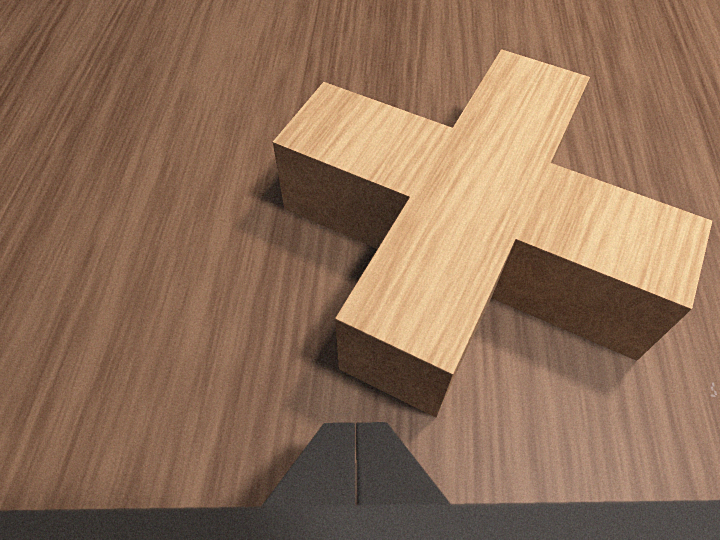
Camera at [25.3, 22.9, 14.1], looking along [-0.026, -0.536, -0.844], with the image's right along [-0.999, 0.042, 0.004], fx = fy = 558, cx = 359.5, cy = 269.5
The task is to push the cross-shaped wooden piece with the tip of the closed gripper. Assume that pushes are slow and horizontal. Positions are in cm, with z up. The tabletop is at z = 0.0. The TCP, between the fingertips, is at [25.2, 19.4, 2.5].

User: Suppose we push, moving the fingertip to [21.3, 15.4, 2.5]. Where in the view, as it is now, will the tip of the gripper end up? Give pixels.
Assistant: [508, 259]

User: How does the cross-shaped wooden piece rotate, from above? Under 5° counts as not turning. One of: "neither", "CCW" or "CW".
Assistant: CCW
